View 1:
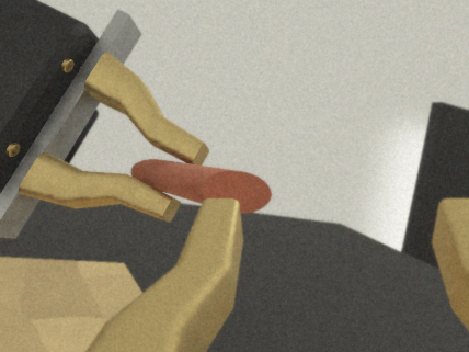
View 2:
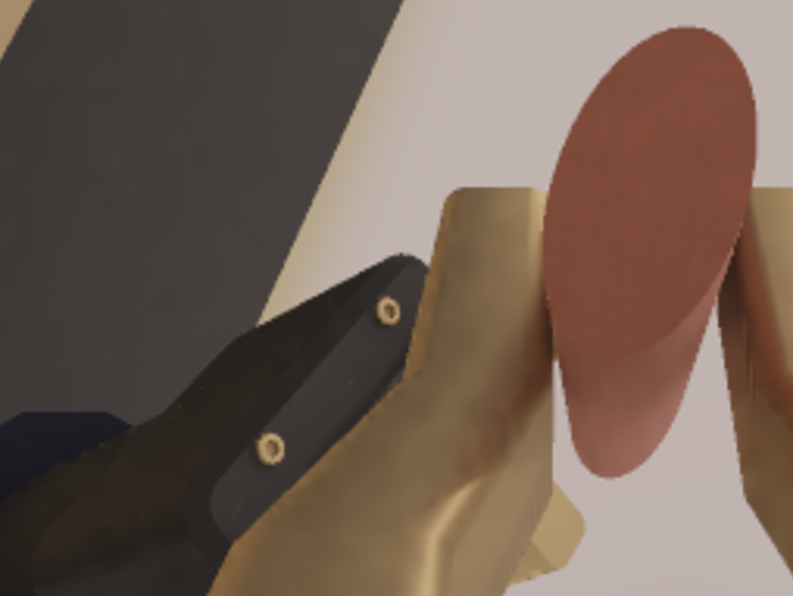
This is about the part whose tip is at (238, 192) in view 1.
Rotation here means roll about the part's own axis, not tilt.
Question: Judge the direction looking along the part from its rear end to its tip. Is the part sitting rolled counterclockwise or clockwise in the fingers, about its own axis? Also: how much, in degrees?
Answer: Clockwise, 20 degrees
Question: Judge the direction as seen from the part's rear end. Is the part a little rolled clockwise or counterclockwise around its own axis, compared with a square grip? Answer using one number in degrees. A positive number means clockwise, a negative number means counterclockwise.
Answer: 20
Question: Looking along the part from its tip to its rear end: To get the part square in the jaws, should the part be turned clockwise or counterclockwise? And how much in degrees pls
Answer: Clockwise, 20 degrees
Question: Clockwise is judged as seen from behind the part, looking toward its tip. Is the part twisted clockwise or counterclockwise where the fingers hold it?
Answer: Clockwise
